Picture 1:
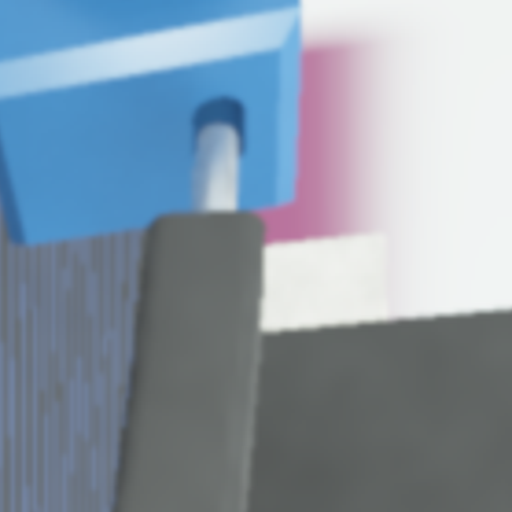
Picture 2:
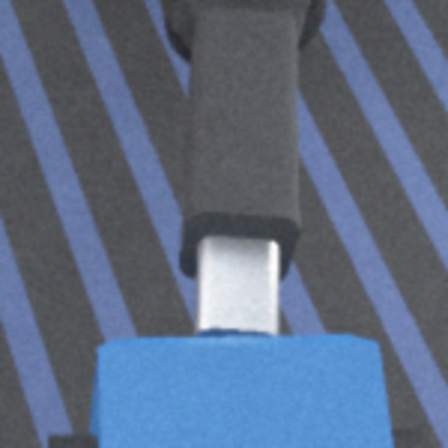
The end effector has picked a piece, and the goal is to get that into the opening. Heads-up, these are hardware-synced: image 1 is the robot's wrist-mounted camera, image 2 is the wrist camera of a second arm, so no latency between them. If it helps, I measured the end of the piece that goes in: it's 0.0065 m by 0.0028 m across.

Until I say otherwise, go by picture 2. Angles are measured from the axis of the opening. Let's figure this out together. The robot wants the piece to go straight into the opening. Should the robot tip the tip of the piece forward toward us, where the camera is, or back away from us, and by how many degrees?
Back away from us, 10 degrees.
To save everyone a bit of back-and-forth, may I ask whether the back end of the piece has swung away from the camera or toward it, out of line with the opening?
Away
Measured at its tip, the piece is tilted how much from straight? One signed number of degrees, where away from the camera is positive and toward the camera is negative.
-10°
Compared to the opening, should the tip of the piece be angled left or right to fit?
Right.
